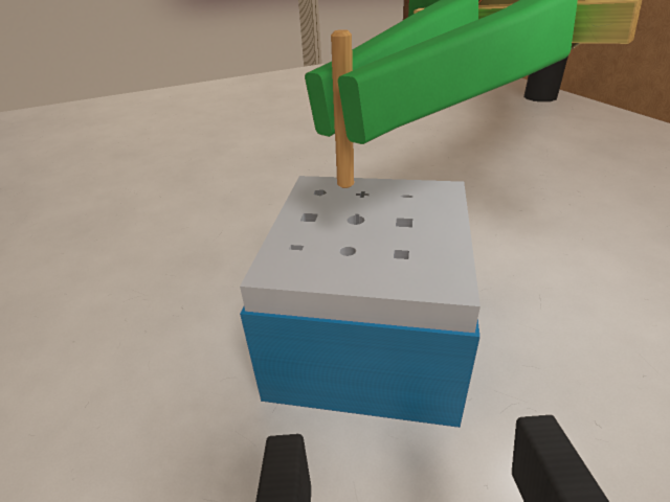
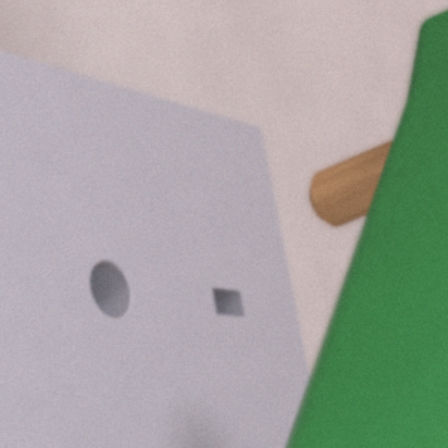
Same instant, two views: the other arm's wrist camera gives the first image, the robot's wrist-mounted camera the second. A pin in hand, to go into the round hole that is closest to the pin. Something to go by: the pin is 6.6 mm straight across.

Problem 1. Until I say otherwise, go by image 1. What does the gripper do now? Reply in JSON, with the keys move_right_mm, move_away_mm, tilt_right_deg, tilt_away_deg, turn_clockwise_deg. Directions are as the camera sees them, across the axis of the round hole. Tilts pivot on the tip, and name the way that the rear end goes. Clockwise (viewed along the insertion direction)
{"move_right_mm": -0.1, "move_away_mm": -0.1, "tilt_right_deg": 0, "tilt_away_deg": 0, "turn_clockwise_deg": 0}
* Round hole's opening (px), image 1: [347, 250]
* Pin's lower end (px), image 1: [345, 185]
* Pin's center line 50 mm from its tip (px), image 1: [341, 43]
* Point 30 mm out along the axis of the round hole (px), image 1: [345, 188]
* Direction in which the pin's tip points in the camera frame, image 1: [0.05, 0.80, 0.60]
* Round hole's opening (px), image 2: [111, 289]
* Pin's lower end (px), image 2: [320, 202]
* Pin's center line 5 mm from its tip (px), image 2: [357, 186]
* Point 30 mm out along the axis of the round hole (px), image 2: [313, 204]
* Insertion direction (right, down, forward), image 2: [-0.85, 0.39, 0.36]
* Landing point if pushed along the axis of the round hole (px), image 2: [111, 289]
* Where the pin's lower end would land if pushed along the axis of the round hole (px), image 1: [347, 250]
